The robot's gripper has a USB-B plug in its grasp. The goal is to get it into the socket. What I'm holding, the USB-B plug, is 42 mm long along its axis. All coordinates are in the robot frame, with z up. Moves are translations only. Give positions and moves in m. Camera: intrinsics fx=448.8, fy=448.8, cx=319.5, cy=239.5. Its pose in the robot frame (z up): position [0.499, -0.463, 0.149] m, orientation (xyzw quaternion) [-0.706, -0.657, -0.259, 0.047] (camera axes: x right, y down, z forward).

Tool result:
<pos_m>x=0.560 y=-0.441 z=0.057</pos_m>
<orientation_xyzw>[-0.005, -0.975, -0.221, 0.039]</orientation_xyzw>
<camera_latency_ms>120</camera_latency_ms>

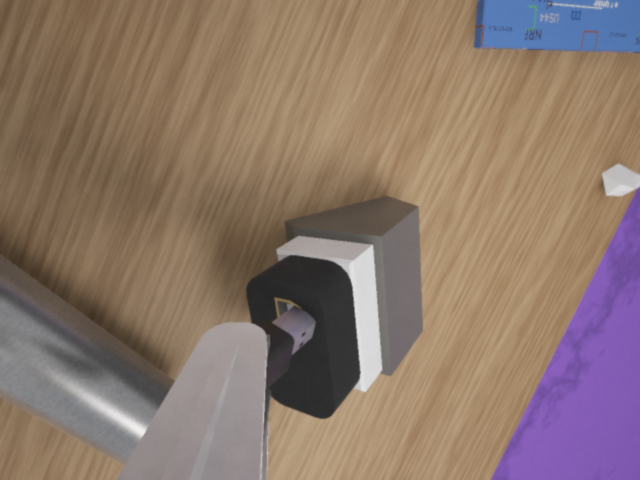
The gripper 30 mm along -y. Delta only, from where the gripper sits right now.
x=0.000 y=-0.030 z=0.000
